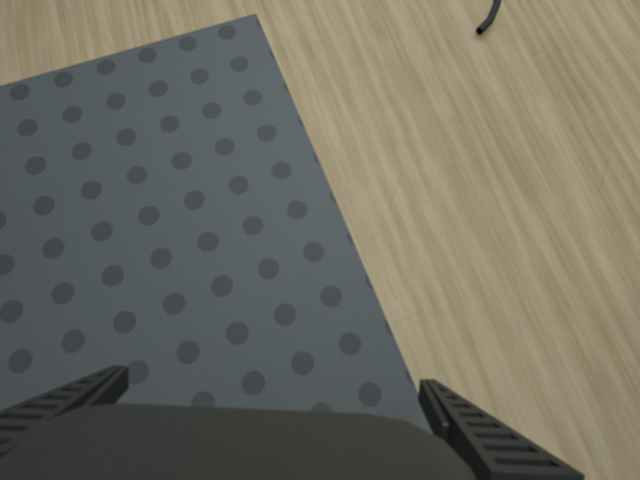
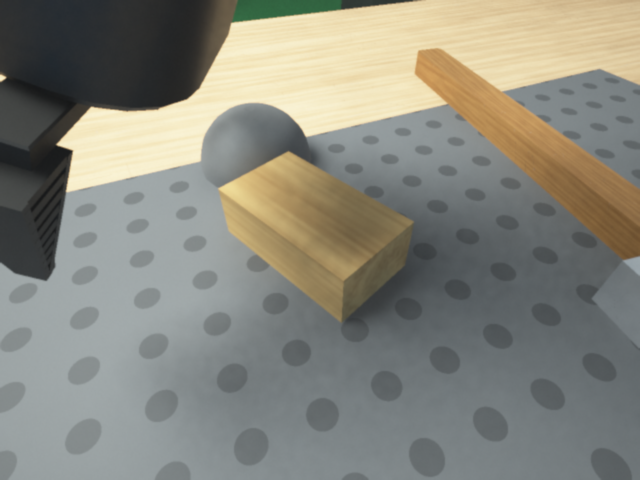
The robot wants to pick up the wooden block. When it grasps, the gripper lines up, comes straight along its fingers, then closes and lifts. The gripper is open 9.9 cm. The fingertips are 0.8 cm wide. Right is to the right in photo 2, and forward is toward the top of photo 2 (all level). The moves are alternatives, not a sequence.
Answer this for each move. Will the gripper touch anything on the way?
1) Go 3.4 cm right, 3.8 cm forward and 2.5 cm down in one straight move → Yes
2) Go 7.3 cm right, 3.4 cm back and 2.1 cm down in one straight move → Yes
